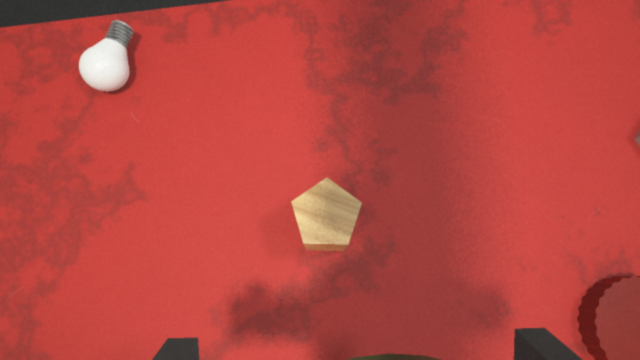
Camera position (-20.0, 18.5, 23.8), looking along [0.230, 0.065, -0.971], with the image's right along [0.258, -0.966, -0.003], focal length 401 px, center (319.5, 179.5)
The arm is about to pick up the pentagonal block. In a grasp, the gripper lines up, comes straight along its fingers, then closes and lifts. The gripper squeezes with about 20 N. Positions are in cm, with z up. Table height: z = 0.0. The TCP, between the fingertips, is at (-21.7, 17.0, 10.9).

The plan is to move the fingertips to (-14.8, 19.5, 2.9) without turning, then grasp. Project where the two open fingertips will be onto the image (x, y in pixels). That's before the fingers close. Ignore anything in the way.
(240, 181) and (415, 176)

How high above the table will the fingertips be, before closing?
2.9 cm

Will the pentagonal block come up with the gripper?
No

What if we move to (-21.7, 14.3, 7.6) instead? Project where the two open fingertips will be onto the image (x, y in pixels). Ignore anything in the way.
(294, 358) and (543, 351)

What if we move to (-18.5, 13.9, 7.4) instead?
(325, 276) and (560, 270)
